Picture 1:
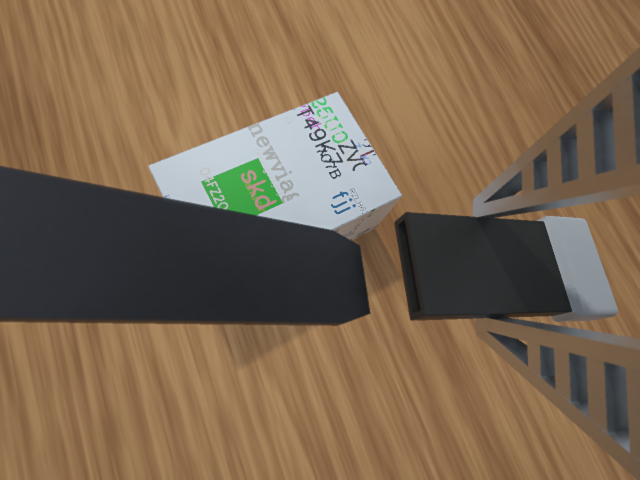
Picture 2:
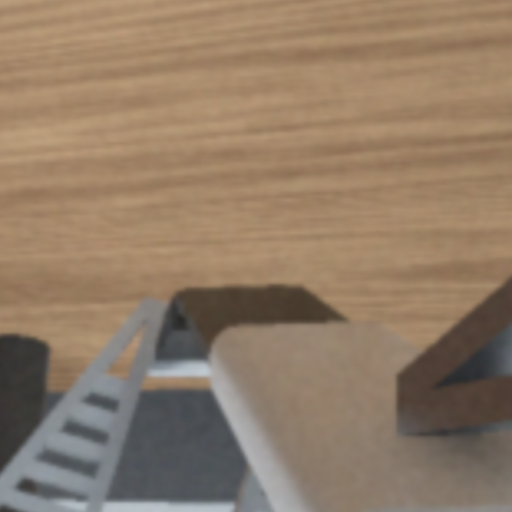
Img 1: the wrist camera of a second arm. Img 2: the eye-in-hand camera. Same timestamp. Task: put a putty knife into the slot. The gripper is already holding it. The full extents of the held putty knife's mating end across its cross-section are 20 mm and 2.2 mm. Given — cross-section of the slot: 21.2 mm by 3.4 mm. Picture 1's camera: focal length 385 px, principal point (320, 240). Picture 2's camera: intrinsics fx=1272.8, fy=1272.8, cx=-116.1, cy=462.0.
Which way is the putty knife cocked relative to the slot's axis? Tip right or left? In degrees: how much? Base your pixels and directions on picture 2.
Right, 1°
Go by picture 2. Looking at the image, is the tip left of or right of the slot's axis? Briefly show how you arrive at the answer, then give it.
Tip at (233, 289), slot at (241, 312)
Gap along the axis ≈ 10.6 mm
Pushed straight in, it lands at (225, 300)
Its miss has a component of 15.9 px left
Scale that way ≈ 5.83 px/mm
Offset = 15.9 / 5.83 = 2.7 mm
Answer: Left
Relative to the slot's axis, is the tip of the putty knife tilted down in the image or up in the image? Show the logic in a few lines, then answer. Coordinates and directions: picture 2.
Tip at (233, 289)
50 mm back along its center line: (278, 337)
If it were straight, that would be at (285, 215)
The difference has a component of 118.2 px down in the image
At about 7.61 px/mm, that's 118.2 / 7.61 = 15.5 mm
Its tail end leans asin(15.5 / 50) = 18° that way, so its tip points up in the image
Answer: Up
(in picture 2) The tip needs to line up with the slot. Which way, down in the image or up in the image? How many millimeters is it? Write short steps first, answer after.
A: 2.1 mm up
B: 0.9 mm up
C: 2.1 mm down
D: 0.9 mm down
Tip at (233, 289), slot at (241, 312)
Gap along the axis ≈ 10.6 mm
Pushed straight in, it lands at (225, 300)
Its miss has a component of 11.6 px up in the image
Scale that way ≈ 5.62 px/mm
Offset = 11.6 / 5.62 = 2.1 mm
Answer: C
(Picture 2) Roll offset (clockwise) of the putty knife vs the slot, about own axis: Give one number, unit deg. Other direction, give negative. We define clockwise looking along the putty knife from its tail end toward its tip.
-1
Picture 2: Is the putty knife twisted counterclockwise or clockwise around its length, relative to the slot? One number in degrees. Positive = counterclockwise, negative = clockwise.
1
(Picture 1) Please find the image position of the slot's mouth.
(408, 265)
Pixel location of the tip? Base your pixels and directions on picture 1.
(363, 279)
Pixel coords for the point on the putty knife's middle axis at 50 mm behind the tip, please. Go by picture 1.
(107, 252)
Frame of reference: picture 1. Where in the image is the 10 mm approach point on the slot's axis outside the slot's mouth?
(368, 264)
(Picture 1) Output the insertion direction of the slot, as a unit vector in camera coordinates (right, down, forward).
[0.95, 0.04, 0.31]
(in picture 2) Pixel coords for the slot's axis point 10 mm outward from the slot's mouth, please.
(249, 301)
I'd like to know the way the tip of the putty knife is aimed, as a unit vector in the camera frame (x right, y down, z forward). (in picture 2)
[0.14, -0.26, 0.96]
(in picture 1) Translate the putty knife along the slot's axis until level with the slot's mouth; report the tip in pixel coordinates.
(405, 279)
